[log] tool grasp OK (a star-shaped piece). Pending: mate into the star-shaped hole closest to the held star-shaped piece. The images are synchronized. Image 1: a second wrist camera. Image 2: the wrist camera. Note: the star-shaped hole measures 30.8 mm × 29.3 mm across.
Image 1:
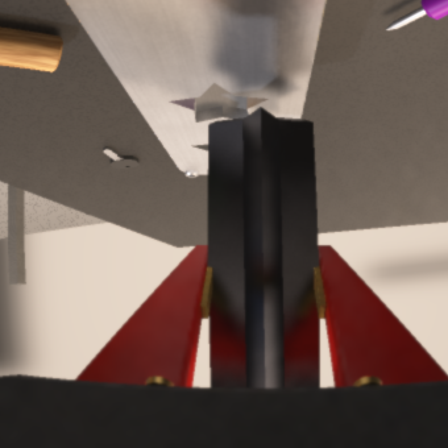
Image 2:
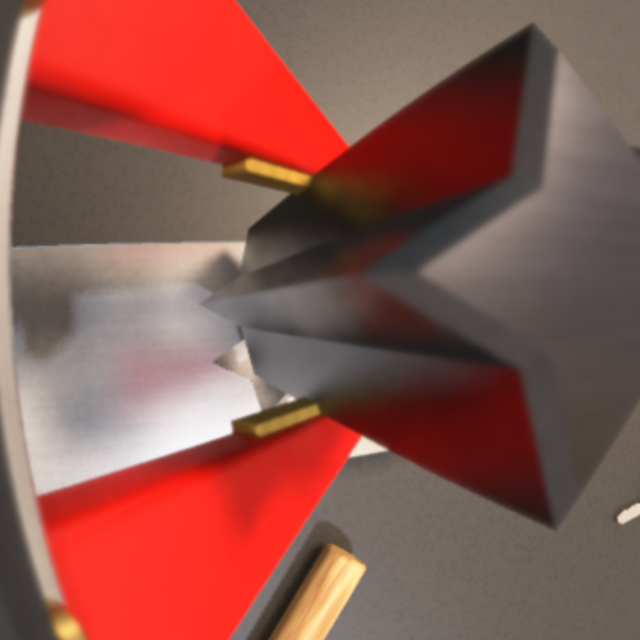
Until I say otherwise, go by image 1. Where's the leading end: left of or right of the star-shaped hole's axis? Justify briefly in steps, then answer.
Leading end at [260, 124], star-shaped hole at [219, 106]
Gap along the axis ≈ 7.9 mm
Pushed straight in, it lands at [260, 101]
Its miss has a component of 41.2 px right
Scale that way ≈ 3.25 px/mm
Offset = 41.2 / 3.25 = 12.7 mm
So: Right
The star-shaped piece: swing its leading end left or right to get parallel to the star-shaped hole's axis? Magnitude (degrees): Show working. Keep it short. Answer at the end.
Leading end at [260, 124]
50 mm back along its center line: [263, 294]
If it were straight, that would be at [260, 294]
The difference has a component of 3.1 px right
At about 3.56 px/mm, that's 3.1 / 3.56 = 0.9 mm
Its tail end leans asin(0.9 / 50) = 1° that way, so its leading end points left
So: 1° right
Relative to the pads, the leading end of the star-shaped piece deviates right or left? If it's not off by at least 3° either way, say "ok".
ok
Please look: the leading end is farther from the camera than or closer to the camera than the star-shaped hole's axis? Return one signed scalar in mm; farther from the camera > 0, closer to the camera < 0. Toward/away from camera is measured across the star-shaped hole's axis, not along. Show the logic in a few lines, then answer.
Image 1: leading end at [260, 124], star-shaped hole at [219, 106]
Image 2: leading end at [271, 300], star-shaped hole at [280, 356]
Let g be the gap along the axis, d the offset away from image 1's camera, and s the offset to the right in image 1
s ≈ 12.7 mm
In image 1 it looks 5.2 mm out along the axis: 0.91 g + 0.42 d - 0.02 s = 5.2
In image 2 it looks -6.5 mm out along the axis: 0.24 g + 0.89 d - 0.38 s = -6.5
Solving: g = 7.8 mm, d = -4.0 mm
So: -4.0
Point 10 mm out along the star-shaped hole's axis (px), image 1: [218, 135]
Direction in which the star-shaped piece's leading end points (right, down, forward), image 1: [-0.02, -1.00, 0.06]
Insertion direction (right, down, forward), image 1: [0.00, -1.00, 0.07]
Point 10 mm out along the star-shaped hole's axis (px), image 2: [291, 361]
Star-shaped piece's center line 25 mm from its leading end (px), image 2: [301, 297]
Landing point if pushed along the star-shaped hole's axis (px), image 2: [264, 300]
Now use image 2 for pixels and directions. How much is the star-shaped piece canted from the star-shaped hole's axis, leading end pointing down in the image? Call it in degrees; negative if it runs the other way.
1
